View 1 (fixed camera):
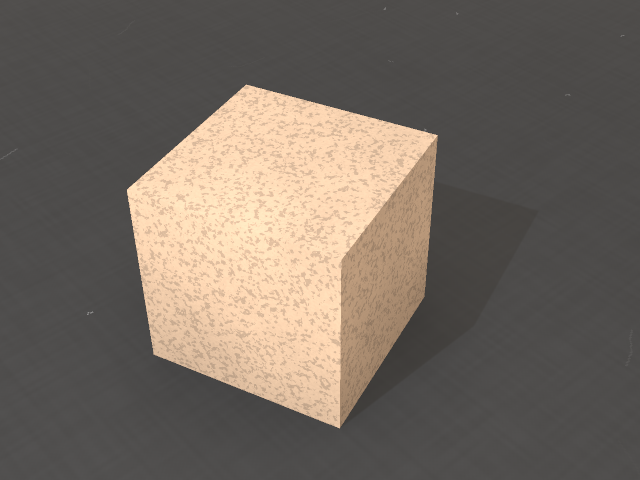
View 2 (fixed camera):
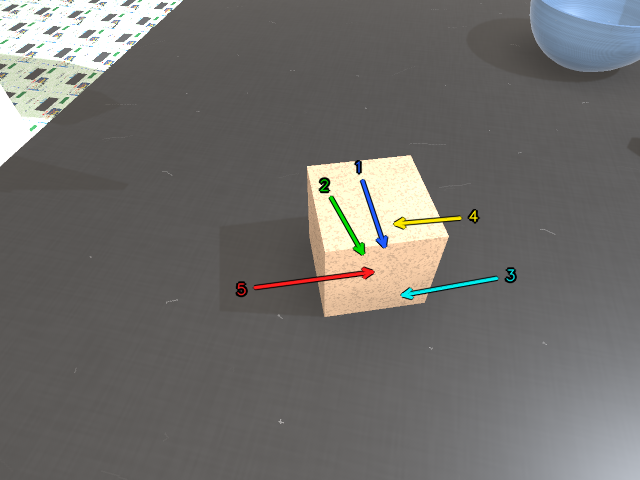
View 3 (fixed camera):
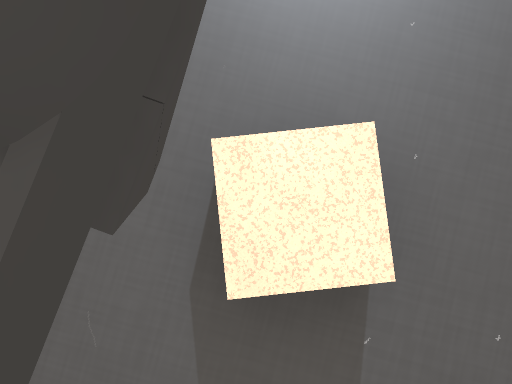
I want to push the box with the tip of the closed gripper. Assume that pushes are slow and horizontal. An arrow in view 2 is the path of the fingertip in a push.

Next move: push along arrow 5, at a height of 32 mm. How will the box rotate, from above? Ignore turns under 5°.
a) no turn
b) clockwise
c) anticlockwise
c
